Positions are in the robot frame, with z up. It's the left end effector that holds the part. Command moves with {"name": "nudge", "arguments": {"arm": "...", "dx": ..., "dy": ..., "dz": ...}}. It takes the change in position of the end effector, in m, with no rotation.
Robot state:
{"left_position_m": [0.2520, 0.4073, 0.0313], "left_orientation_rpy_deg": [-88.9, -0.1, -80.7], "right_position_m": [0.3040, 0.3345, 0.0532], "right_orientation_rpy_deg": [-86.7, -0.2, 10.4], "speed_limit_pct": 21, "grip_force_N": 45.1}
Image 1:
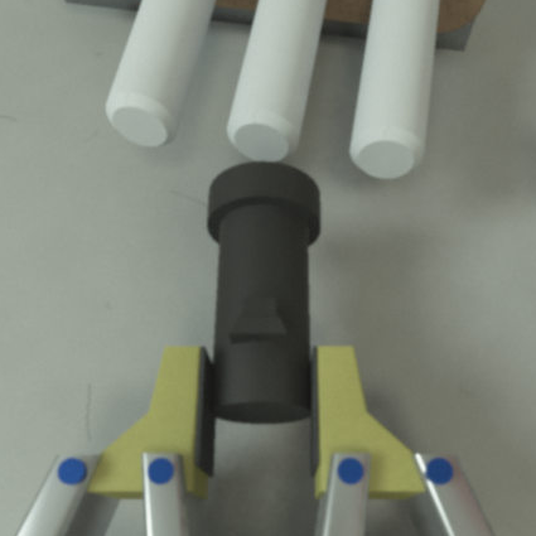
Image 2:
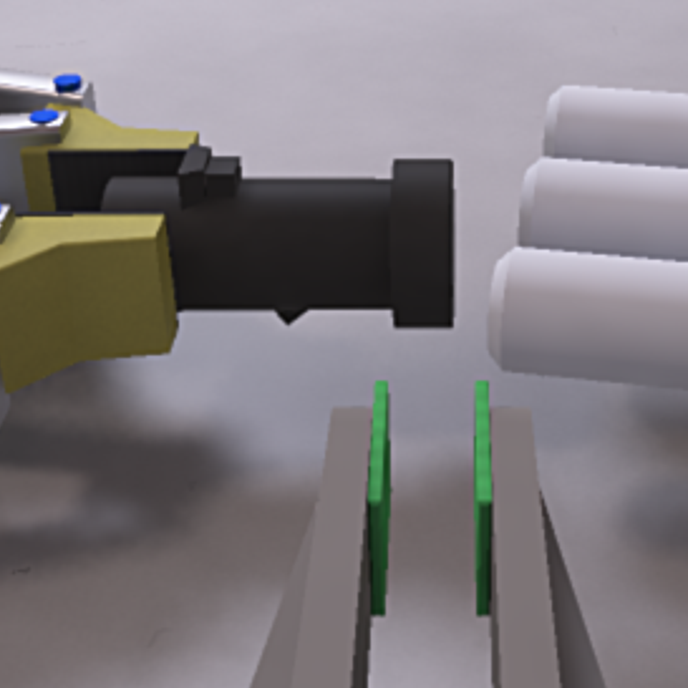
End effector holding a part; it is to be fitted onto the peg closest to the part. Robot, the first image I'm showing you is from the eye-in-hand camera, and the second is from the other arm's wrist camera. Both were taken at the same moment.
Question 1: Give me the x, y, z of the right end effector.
[0.3040, 0.3345, 0.0532]
